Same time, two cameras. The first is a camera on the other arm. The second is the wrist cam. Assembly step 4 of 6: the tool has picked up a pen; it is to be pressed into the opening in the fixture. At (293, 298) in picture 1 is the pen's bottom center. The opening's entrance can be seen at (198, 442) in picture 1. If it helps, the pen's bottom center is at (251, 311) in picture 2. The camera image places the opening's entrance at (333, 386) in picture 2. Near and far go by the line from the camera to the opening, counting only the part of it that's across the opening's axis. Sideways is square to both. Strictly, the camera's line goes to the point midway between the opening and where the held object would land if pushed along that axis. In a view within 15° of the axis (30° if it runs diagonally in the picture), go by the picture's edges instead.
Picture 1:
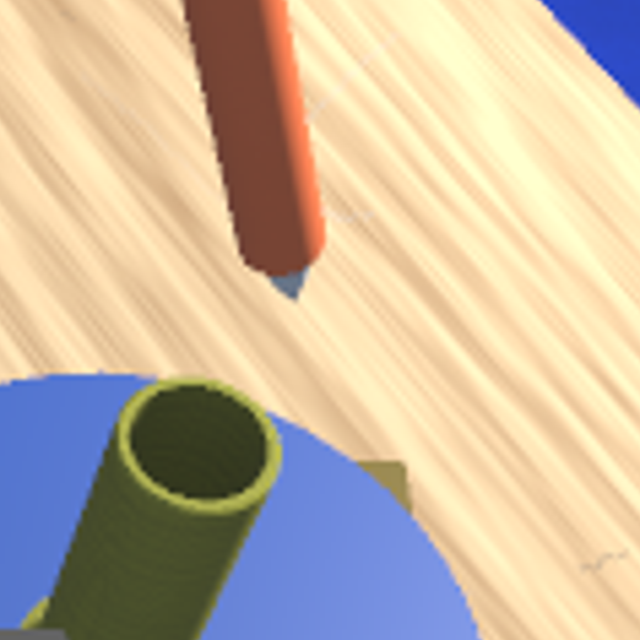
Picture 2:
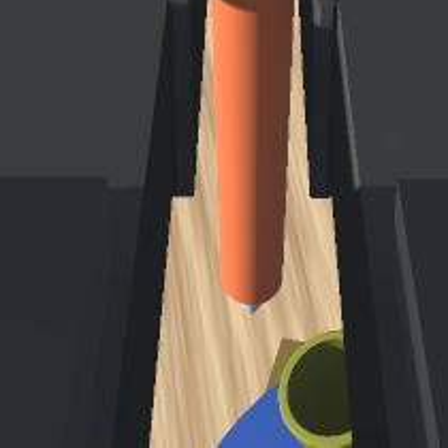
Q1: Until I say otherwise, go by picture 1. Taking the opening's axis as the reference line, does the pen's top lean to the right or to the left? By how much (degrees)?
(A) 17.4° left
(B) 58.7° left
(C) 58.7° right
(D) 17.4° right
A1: A
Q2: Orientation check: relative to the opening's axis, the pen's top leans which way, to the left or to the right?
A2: left
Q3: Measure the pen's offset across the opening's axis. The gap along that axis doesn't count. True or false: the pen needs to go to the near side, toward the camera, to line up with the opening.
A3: True
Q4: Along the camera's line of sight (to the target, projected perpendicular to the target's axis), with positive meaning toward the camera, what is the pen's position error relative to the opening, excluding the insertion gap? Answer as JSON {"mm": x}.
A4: {"mm": -1}
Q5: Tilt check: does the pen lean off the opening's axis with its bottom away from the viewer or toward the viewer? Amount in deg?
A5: 13.5° away
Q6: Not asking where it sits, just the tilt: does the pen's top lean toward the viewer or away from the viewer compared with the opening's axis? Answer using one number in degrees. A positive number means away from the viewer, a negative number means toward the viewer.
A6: -13.5
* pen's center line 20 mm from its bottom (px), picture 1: (268, 175)
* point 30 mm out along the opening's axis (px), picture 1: (280, 248)
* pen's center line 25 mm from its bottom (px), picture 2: (251, 216)
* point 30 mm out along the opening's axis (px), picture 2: (252, 287)
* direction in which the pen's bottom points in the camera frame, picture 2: [0.00, 0.67, 0.74]
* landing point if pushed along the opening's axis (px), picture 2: (312, 383)
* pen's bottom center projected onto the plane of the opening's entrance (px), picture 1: (230, 441)
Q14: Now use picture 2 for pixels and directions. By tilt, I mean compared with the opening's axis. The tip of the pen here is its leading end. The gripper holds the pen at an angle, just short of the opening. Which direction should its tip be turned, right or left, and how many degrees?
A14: Right, 21.7 degrees
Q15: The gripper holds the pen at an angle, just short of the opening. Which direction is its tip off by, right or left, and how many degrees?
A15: Left, 21.7 degrees
